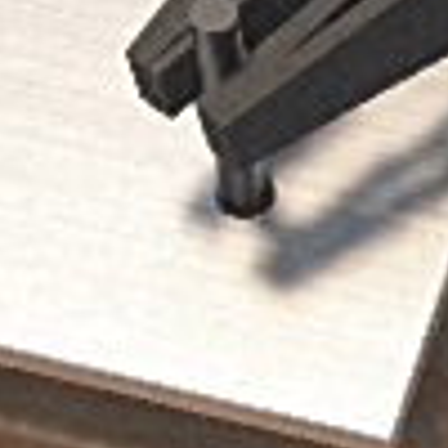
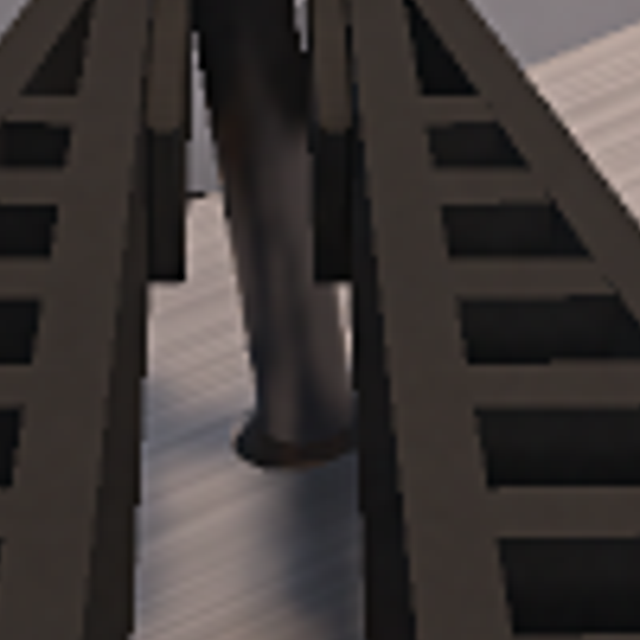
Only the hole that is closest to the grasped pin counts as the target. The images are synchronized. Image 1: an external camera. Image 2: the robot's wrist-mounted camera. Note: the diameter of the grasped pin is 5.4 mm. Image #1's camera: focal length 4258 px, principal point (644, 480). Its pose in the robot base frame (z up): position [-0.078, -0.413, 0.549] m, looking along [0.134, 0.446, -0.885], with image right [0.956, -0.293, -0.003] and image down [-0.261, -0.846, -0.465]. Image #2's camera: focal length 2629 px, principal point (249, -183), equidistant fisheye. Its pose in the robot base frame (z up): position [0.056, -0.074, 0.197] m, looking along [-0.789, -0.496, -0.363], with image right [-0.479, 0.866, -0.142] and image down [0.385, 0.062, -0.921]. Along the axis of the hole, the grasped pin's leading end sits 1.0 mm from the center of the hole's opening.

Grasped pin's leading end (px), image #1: (241, 183)
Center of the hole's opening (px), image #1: (245, 192)
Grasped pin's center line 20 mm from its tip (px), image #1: (226, 92)
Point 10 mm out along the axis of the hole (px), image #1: (238, 147)
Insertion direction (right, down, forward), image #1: [0.00, 0.47, 0.89]
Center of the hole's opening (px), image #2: (297, 430)
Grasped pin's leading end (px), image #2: (308, 415)
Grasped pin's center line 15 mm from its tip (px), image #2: (271, 186)
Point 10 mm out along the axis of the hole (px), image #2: (273, 282)
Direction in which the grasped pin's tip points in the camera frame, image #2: [0.14, 0.92, 0.36]
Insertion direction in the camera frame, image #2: [0.14, 0.92, 0.36]
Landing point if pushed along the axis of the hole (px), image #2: (310, 430)
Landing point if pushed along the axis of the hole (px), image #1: (242, 188)
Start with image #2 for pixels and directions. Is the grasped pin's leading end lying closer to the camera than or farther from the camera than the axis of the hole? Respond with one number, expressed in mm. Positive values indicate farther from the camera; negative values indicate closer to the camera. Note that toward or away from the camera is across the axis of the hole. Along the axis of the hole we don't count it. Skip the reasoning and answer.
-0.2
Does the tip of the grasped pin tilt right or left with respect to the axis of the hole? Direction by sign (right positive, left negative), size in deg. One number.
0.0
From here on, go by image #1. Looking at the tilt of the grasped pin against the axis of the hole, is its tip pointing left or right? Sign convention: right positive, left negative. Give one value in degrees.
0.0
